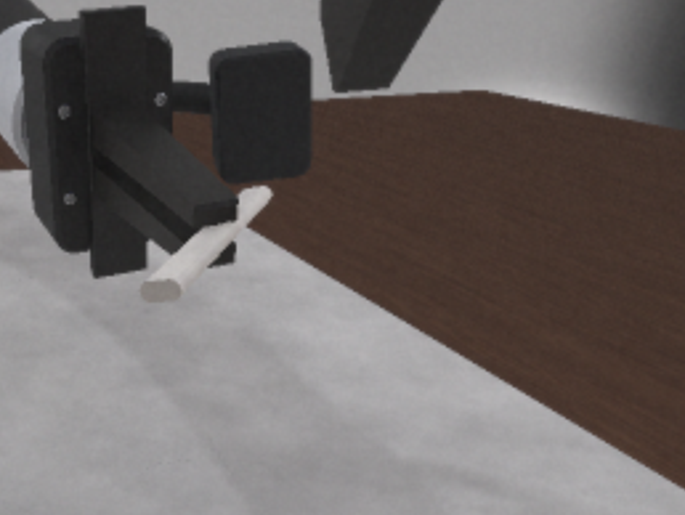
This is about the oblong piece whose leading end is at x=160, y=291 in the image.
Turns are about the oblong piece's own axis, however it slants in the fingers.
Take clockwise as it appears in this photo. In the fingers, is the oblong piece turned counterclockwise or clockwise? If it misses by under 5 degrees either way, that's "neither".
Counterclockwise
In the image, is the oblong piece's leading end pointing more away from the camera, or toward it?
Toward
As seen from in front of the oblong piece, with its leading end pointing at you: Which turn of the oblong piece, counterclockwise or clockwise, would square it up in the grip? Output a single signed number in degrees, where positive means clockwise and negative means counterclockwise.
+16
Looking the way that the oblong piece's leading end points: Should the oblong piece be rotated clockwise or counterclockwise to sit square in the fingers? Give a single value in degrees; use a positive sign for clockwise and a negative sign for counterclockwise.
-16
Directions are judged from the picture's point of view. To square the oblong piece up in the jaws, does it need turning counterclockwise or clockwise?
Clockwise
